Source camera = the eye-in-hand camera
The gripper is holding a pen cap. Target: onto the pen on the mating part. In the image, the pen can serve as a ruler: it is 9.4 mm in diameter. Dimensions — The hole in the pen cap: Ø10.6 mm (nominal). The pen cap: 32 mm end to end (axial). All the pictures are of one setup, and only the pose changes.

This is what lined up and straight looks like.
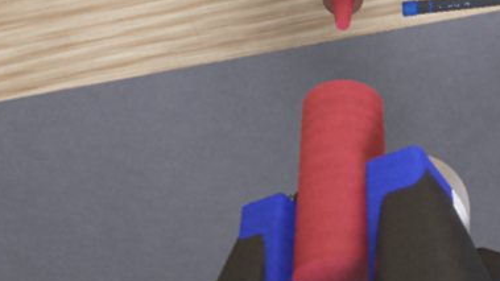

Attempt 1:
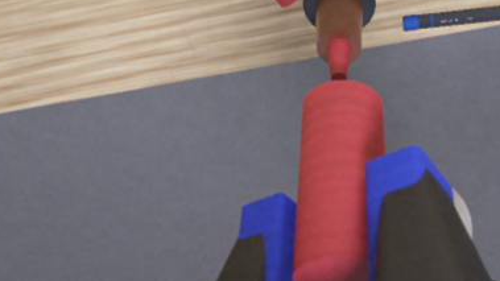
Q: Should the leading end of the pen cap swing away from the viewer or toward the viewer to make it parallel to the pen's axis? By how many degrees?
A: 0°

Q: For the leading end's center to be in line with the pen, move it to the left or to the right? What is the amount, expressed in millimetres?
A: 0.7 mm left

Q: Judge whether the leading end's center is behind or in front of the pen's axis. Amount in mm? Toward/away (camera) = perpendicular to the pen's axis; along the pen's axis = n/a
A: 1.3 mm behind
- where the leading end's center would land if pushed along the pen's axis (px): (342,83)
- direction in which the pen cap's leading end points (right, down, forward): [0.00, -0.84, 0.54]
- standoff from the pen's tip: 6.0 mm

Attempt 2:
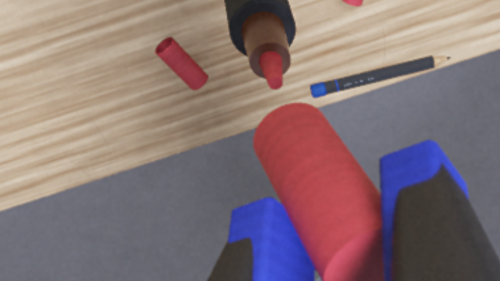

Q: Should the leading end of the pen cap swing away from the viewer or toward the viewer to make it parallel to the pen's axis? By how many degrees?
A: 2° toward

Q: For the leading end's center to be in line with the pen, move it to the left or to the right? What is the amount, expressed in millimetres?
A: 0.4 mm left

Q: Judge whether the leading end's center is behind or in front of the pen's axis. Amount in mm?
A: 2.4 mm behind
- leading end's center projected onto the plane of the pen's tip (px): (280,93)
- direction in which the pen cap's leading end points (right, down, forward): [-0.41, -0.64, 0.65]
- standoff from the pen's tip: 13.0 mm

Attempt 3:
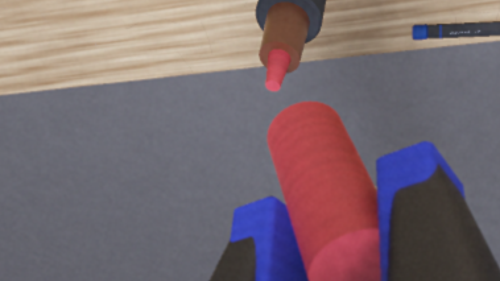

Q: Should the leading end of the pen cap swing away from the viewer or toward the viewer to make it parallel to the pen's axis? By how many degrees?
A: 19° toward

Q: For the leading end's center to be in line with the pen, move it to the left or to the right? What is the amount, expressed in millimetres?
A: 7.7 mm left

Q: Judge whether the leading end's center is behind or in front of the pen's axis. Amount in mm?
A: 2.4 mm in front
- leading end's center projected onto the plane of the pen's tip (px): (313,86)
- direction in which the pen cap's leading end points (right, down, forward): [-0.28, -0.65, 0.70]
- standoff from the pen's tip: 12.0 mm
